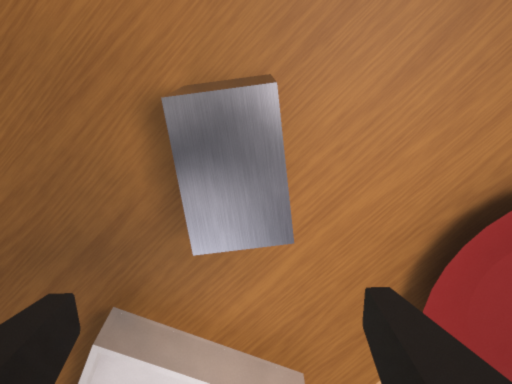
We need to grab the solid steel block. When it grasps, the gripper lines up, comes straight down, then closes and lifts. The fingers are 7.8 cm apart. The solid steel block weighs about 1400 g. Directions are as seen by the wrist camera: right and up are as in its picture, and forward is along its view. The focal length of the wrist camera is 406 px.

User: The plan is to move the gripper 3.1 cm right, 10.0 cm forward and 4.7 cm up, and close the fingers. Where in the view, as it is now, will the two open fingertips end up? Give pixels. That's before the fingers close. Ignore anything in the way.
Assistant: (221, 163) and (371, 161)

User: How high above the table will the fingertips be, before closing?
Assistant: 1.4 cm

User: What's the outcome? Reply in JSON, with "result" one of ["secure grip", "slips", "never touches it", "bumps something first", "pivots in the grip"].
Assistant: {"result": "bumps something first"}
